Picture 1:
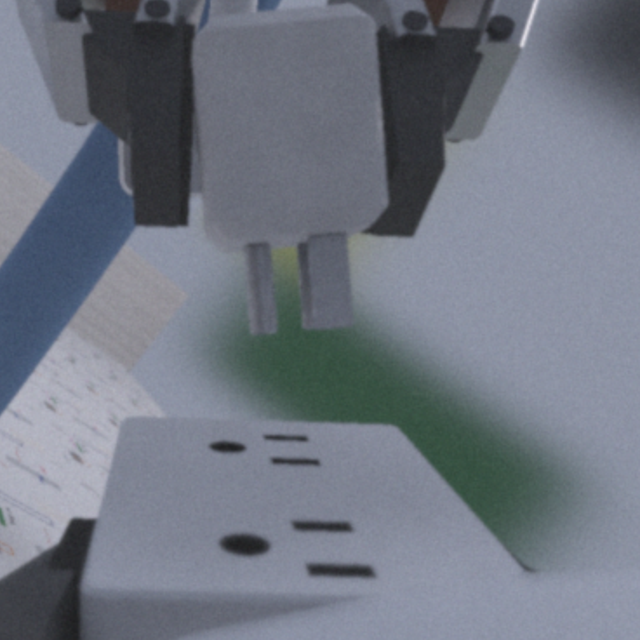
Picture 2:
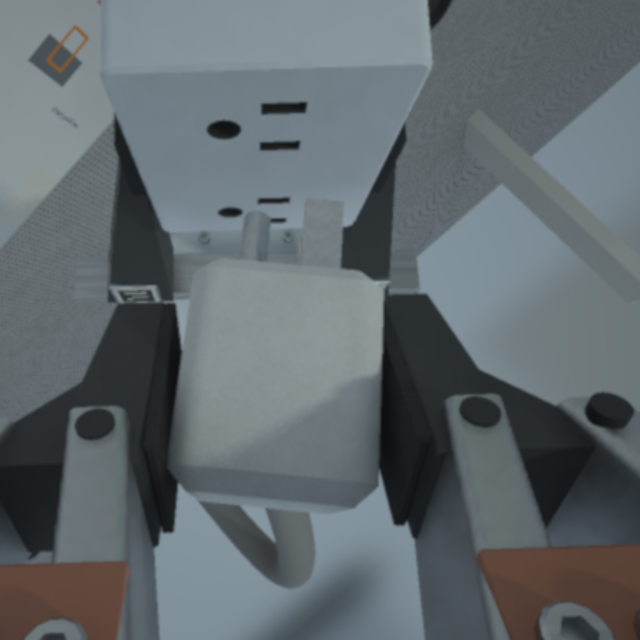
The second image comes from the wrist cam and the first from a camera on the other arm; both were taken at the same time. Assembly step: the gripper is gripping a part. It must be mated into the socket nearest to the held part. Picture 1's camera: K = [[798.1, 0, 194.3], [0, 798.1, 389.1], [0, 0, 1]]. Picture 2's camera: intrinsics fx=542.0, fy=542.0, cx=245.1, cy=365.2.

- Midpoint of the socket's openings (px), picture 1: [261, 448]
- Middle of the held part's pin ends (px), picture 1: [297, 330]
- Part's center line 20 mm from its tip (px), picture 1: [288, 214]
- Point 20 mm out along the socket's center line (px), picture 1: [268, 335]
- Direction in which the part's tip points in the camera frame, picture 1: [0.09, 0.99, 0.08]
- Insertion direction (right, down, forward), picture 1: [-0.04, 0.97, 0.25]
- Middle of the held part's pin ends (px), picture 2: [290, 219]
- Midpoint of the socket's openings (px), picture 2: [254, 129]
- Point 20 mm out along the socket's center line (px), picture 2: [258, 229]
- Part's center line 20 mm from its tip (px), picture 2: [281, 324]
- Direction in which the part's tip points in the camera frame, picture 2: [0.10, -0.95, 0.29]
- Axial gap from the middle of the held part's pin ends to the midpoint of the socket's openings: 20.1 mm
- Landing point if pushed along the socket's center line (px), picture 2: [285, 114]
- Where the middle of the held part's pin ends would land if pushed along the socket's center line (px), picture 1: [289, 441]
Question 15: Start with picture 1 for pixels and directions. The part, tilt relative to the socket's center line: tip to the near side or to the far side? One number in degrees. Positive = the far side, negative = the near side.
-8.8
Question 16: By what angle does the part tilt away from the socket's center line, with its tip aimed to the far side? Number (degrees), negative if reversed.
-8.8
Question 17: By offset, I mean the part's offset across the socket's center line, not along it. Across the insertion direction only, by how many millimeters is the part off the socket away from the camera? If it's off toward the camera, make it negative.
+5.3 mm
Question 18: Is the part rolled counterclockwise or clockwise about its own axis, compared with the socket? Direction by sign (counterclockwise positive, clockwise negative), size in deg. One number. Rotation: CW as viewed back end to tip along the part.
0.0
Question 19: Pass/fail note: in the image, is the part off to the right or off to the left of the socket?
Off to the right
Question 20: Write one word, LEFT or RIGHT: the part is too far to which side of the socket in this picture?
RIGHT
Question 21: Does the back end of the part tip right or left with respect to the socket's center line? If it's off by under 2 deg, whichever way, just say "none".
Left
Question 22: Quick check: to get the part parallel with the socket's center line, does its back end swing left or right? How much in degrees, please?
8.8 deg right
